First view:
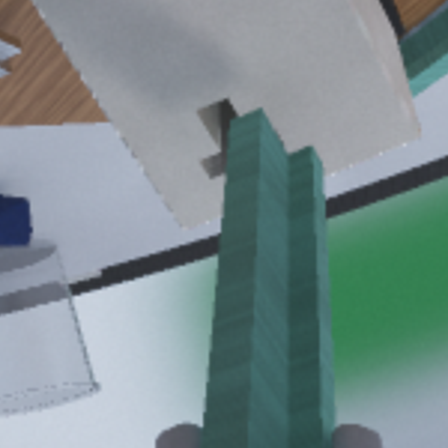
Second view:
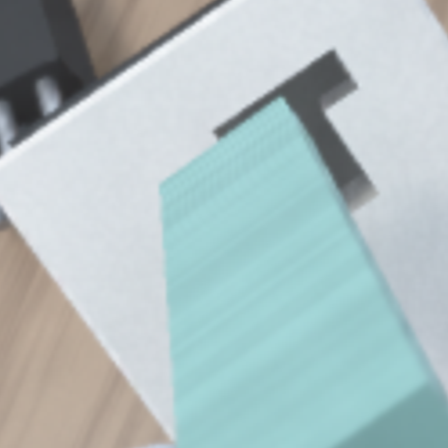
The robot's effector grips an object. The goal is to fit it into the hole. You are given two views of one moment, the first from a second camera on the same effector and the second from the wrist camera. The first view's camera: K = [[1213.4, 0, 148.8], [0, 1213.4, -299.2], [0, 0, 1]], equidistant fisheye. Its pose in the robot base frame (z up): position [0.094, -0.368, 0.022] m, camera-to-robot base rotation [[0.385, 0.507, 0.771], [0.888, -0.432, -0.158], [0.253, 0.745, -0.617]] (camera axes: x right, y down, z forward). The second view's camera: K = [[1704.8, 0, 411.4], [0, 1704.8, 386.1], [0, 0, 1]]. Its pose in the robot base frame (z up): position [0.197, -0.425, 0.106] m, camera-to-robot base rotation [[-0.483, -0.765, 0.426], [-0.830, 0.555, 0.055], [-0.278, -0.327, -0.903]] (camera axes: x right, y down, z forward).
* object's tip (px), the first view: [265, 147]
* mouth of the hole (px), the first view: [230, 135]
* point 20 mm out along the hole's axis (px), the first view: [232, 206]
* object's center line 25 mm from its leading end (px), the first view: [262, 228]
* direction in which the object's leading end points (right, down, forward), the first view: [0.10, -0.16, 0.98]
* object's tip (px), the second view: [264, 199]
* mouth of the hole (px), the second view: [314, 150]
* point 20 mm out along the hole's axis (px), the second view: [318, 167]
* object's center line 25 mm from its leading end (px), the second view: [284, 262]
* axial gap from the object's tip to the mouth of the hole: 0.85 cm
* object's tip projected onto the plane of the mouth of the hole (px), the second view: [264, 191]
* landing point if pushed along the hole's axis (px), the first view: [262, 119]
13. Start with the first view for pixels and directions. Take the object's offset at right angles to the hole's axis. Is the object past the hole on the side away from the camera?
No
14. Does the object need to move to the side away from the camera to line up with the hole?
Yes
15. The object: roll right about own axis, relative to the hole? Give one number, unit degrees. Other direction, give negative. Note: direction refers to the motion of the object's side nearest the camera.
-1.2
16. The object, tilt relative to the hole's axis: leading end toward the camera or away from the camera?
away
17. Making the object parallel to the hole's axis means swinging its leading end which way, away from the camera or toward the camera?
toward
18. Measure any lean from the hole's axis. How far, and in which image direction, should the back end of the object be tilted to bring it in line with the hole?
3.0° to the right
